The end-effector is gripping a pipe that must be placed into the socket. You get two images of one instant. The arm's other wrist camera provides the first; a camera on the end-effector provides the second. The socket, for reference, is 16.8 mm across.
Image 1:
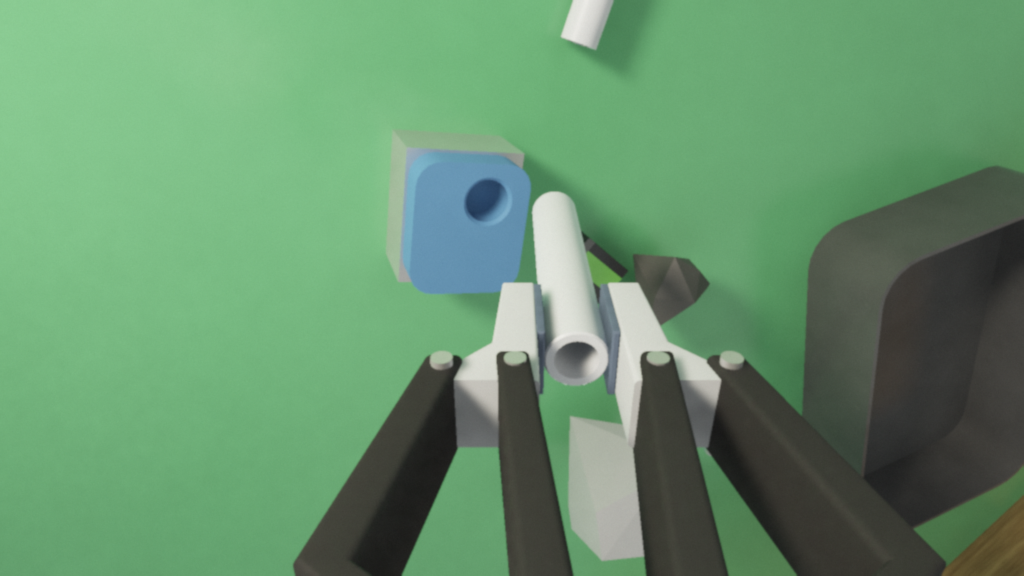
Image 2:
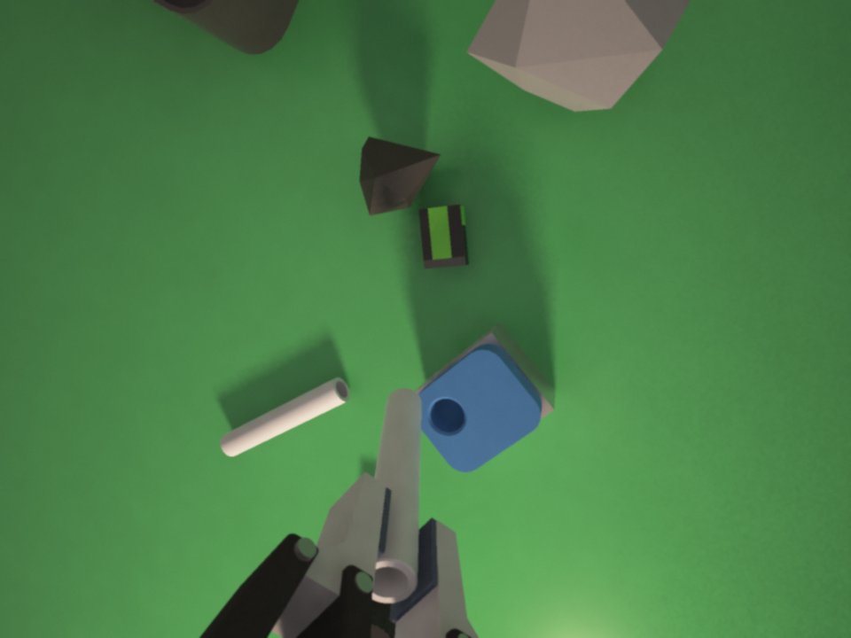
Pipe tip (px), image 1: [554, 212]
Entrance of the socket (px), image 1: [488, 202]
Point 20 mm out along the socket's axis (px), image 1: [505, 220]
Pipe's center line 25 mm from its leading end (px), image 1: [558, 241]
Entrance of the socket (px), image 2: [446, 416]
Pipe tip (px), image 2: [404, 403]
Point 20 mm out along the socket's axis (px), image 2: [436, 431]
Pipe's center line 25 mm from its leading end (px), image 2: [401, 436]
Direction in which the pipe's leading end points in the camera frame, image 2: [0.00, -0.34, 0.94]
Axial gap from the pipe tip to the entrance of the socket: 20.7 mm
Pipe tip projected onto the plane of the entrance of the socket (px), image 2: [417, 390]
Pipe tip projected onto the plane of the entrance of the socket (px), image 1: [533, 194]
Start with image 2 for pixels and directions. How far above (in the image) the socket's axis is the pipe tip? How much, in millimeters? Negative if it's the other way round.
+11.6
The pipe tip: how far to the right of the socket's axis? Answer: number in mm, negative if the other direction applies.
-14.4
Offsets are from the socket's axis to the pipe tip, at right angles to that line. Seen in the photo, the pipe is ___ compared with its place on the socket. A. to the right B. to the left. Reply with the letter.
B
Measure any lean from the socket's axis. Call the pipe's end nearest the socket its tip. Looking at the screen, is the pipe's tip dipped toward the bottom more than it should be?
No
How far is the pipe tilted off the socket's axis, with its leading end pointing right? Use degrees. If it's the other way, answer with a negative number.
-15
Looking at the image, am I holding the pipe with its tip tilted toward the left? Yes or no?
Yes
